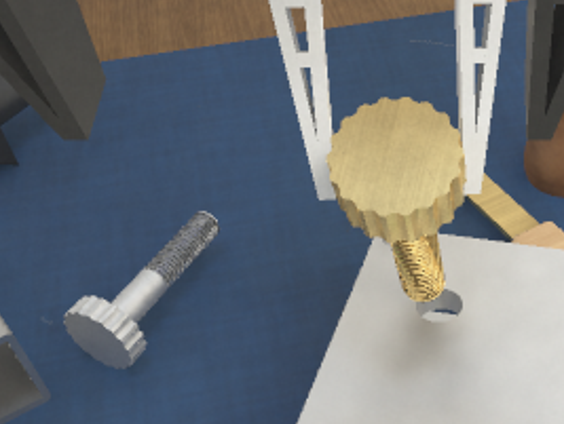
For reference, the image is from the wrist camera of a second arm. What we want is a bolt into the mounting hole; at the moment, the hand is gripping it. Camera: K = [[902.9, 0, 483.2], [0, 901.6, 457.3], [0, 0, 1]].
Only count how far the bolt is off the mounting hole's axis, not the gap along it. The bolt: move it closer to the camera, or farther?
Closer

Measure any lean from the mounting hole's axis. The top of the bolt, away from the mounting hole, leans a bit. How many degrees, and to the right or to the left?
3° to the left

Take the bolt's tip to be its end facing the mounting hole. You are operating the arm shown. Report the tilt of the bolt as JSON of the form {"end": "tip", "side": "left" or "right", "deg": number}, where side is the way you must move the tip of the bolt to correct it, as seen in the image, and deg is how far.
{"end": "tip", "side": "left", "deg": 3}

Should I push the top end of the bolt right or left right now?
Right

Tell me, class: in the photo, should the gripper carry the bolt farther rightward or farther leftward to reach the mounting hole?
It should carry it farther rightward.

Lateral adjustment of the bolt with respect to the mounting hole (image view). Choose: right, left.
Right

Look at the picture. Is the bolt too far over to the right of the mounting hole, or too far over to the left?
left

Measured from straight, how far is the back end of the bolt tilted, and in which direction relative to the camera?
20°, toward the camera

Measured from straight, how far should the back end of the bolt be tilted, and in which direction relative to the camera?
20°, away from the camera
